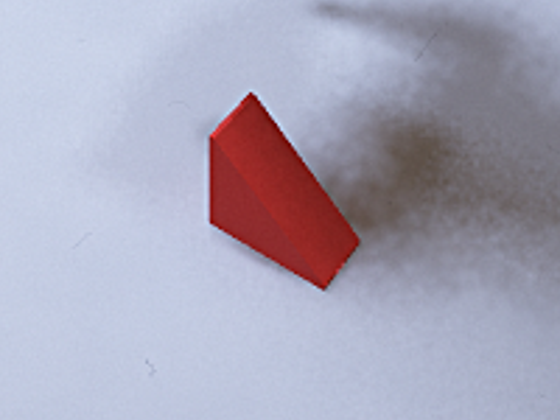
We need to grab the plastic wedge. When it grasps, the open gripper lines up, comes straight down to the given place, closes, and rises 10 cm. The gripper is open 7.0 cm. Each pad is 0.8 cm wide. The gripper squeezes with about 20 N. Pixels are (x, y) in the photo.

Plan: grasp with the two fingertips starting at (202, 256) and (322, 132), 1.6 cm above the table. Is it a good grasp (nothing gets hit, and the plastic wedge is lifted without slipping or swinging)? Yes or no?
Yes
